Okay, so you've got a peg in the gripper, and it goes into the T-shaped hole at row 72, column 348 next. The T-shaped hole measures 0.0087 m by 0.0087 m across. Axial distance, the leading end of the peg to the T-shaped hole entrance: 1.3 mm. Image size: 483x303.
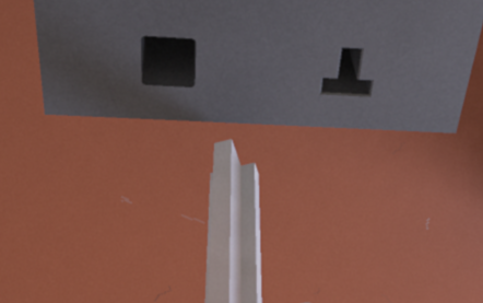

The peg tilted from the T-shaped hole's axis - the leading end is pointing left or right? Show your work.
Leading end at (229, 160)
30 mm back along its center line: (228, 263)
If it were straight, that would be at (235, 266)
The difference has a component of 6.8 px left
At about 6.24 px/mm, that's 6.8 / 6.24 = 1.1 mm
Its back end leans asin(1.1 / 30) = 2° that way, so its leading end points right
Answer: Right

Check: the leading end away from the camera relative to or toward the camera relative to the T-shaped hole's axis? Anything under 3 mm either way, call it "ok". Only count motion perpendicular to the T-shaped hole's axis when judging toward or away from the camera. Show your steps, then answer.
Leading end at (229, 160), T-shaped hole at (348, 72)
Gap along the axis ≈ 1.3 mm
Pushed straight in, it lands at (229, 156)
Its miss has a component of 67.0 px away from the camera
Scale that way ≈ 4.88 px/mm
Offset = 67.0 / 4.88 = 13.7 mm
Answer: Away

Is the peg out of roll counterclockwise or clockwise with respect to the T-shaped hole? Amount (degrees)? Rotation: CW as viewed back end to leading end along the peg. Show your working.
Across its leading end, its midline runs from (207, 165) to (252, 155)
Matched to the T-shaped hole, that would run from (206, 159) to (252, 162)
So it's rolled about 20° counterclockwise
Answer: Counterclockwise, 20°

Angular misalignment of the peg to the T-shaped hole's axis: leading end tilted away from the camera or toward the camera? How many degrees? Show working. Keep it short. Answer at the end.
If it were straight, the peg would be seen about 34° from end-on
It's seen about 33° from end-on
Its back end leans 34 - 33 = 1° toward the camera, so its leading end points away from the camera
Answer: Away, 1°

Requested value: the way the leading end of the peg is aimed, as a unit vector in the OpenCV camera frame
[-0.06, -0.68, 0.73]

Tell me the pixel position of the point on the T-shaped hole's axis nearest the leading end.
(349, 75)

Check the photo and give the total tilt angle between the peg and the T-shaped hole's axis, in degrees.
3°
